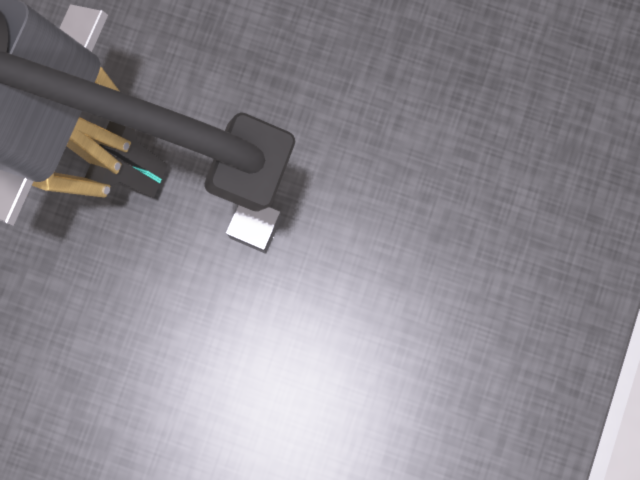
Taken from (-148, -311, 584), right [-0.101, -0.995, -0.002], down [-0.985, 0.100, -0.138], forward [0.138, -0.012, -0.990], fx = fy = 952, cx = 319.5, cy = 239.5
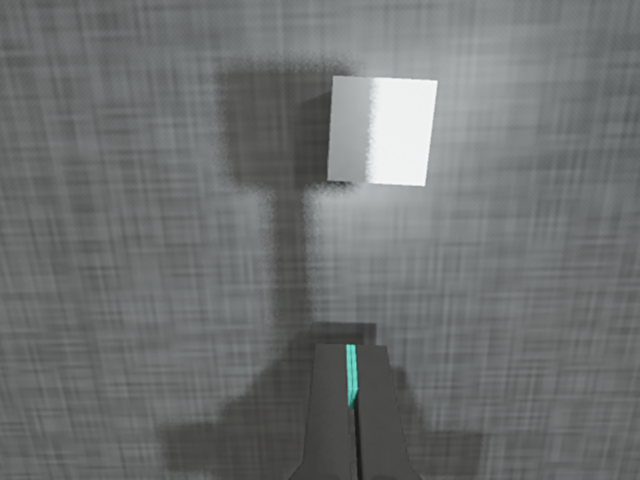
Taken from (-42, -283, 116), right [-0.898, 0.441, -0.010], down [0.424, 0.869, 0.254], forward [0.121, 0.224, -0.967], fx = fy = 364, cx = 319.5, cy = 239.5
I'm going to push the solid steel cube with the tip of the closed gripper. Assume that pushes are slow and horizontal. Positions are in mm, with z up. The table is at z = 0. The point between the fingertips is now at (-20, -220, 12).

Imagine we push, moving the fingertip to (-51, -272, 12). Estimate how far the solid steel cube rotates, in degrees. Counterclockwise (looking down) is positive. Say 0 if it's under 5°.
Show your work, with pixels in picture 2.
The push goes from (349, 356) to (369, 167).
In picture 2, it goes mostly up.
The center of mass is at (373, 133).
The push's line passes through the center of mass.
Pushing up, through the center of mass, slides it with almost no turn.
Answer: 0

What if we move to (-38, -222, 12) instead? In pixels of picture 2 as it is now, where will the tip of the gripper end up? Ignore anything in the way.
(398, 328)

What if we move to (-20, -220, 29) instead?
(353, 390)
